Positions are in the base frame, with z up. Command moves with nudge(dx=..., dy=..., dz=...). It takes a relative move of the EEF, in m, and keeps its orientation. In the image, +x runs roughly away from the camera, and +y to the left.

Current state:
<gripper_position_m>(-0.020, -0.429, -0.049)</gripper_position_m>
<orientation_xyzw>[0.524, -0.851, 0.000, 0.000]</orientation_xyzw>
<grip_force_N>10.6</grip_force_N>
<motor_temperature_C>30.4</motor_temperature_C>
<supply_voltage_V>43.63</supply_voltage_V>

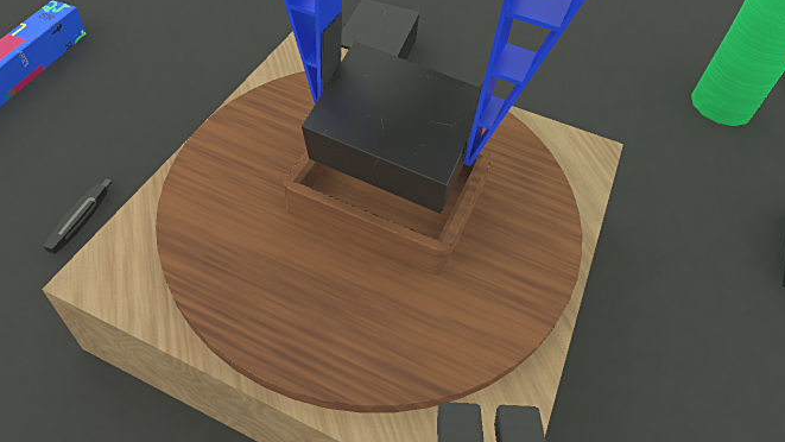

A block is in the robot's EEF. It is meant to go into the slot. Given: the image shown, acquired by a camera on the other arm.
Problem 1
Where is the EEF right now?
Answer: (-0.020, -0.429, -0.049)
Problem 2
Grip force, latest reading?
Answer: 10.6 N
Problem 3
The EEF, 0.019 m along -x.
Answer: nudge(dx=-0.019, dy=0.000, dz=0.000)
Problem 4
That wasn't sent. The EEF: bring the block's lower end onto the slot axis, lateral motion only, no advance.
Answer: nudge(dx=0.001, dy=0.001, dz=0.000)
